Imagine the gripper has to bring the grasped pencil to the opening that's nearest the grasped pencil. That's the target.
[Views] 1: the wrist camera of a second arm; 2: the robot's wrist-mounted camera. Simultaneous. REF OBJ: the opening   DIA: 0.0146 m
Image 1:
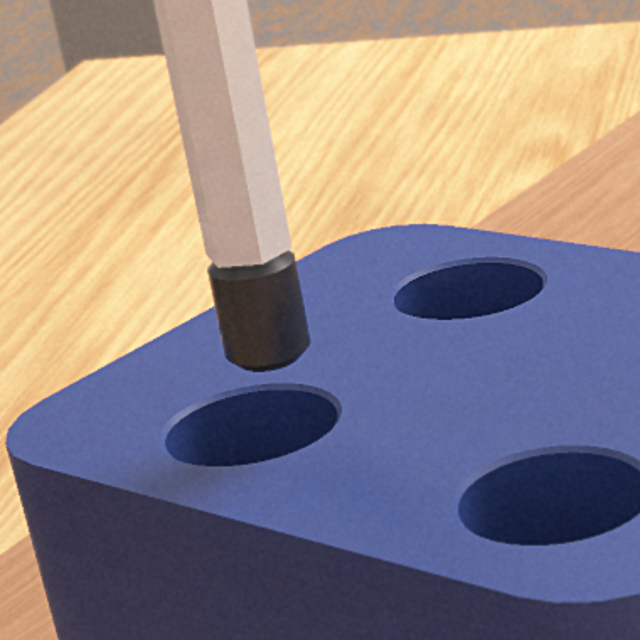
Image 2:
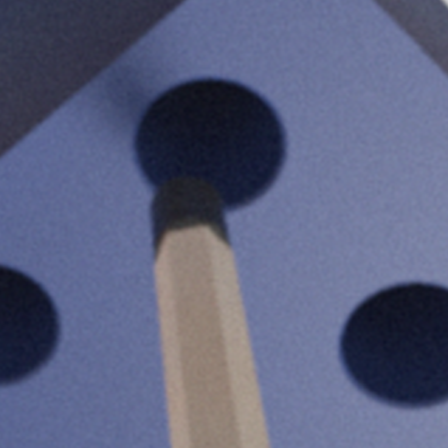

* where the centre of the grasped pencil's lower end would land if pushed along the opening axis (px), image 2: (180, 169)
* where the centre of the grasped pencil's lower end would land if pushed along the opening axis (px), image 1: (283, 430)
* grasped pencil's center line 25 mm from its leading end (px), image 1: (211, 58)
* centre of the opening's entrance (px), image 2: (209, 146)
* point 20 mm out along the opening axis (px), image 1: (205, 198)
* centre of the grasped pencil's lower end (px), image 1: (269, 358)

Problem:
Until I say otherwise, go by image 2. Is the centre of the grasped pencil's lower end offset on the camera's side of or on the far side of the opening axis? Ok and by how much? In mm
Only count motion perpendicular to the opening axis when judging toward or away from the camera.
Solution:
far side, 2.1 mm
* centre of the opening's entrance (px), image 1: (250, 423)
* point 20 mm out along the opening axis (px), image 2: (230, 259)
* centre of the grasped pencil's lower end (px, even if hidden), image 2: (185, 204)
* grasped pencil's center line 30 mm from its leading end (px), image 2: (215, 412)

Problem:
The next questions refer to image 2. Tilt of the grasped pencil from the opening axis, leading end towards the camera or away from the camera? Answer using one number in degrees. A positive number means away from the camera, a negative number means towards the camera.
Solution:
0
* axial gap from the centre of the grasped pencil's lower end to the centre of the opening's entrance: 6.6 mm
